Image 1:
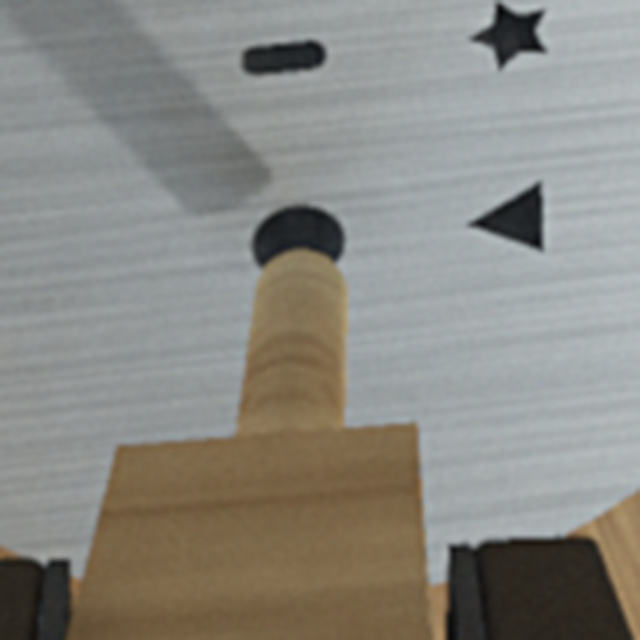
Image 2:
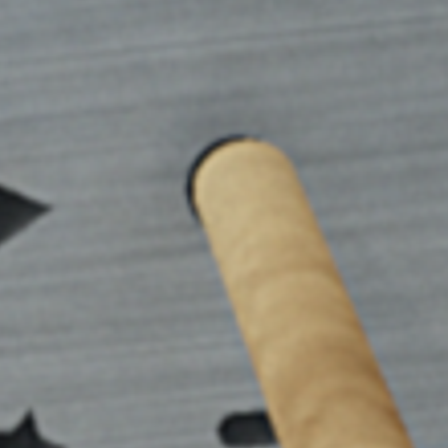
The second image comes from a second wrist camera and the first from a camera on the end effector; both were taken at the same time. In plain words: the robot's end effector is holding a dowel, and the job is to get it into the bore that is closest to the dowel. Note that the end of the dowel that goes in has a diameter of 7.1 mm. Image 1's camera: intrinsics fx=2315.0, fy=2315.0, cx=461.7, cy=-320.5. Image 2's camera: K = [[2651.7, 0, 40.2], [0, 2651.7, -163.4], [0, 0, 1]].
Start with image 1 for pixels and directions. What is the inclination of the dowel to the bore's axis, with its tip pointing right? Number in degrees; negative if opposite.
+4

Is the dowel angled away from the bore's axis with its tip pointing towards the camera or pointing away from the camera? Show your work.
Tip at x=301, y=296
30 mm back along its center line: x=287, y=467
If it were straight, that would be at x=333, y=605
The difference has a component of 121.5 px towards the camera
At about 11.99 px/mm, that's 121.5 / 11.99 = 10.1 mm
Its back end leans asin(10.1 / 30) = 20° that way, so its tip points away from the camera
Final answer: away

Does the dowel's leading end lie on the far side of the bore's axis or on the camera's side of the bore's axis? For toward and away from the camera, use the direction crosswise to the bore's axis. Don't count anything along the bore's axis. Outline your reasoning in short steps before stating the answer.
Tip at x=301, y=296, bore at x=298, y=243
Gap along the axis ≈ 5.1 mm
Pushed straight in, it lands at x=297, y=253
Its miss has a component of 9.4 px away from the camera
Scale that way ≈ 10.47 px/mm
Offset = 9.4 / 10.47 = 0.9 mm
Final answer: far side
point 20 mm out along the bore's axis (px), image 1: x=317, y=426
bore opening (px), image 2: x=238, y=188
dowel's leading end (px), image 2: x=245, y=187
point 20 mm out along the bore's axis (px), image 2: x=265, y=241
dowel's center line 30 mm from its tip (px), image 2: x=343, y=437
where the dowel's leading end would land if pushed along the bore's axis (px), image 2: x=239, y=175

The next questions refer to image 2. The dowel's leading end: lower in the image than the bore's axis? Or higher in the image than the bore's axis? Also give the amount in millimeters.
higher, 0.9 mm

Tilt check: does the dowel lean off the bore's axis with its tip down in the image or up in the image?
up

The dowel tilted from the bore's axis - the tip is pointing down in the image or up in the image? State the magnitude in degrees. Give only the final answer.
up, 19 degrees

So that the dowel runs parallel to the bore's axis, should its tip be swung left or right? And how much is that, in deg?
right, 6 degrees

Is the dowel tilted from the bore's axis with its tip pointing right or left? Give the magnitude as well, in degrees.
left, 6 degrees
